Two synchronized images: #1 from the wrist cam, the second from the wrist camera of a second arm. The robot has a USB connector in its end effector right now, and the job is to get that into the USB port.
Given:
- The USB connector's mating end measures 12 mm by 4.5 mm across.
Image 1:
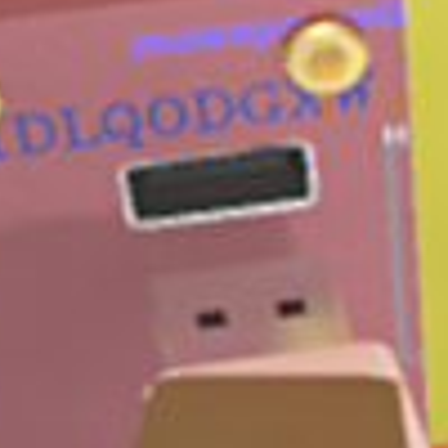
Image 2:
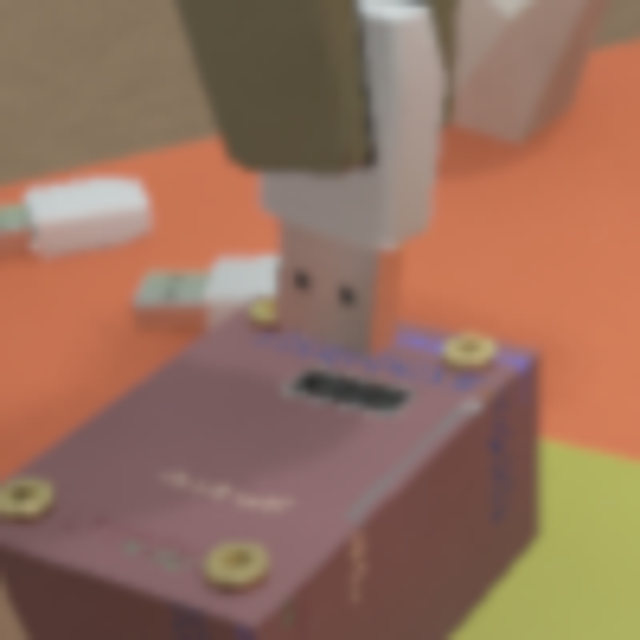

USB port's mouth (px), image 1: (219, 184)
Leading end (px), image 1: (237, 289)
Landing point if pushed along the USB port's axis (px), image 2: (338, 404)
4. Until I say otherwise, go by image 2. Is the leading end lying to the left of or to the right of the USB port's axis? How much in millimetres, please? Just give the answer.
1 mm left
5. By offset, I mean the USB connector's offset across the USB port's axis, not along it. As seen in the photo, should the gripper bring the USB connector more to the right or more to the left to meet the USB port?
It should bring it more to the right.
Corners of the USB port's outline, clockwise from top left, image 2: (284, 390), (311, 368), (416, 392), (391, 415)
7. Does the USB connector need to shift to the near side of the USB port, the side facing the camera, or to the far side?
far
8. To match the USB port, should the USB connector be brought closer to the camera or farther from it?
Farther
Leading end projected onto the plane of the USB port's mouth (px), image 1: (227, 212)
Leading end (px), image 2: (333, 334)
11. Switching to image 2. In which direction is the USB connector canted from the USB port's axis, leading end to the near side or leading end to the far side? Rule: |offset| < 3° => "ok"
ok
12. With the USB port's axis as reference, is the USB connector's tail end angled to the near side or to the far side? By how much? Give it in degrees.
2° to the far side
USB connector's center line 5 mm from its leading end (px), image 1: (250, 334)
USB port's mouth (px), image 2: (350, 391)
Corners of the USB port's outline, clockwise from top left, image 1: (123, 168), (306, 143), (312, 199), (134, 223)
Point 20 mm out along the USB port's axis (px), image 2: (337, 210)
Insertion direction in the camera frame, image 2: [0.09, 0.86, 0.50]
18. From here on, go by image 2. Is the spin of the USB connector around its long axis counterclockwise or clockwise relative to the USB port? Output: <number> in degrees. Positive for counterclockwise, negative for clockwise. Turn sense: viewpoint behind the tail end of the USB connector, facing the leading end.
-4
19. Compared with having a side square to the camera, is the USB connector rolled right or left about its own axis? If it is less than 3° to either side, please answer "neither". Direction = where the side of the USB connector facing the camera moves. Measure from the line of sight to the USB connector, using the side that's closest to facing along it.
Left
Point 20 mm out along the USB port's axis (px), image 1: (245, 390)
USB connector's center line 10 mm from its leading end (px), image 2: (340, 240)
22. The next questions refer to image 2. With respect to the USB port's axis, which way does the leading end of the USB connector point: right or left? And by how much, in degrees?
8° left
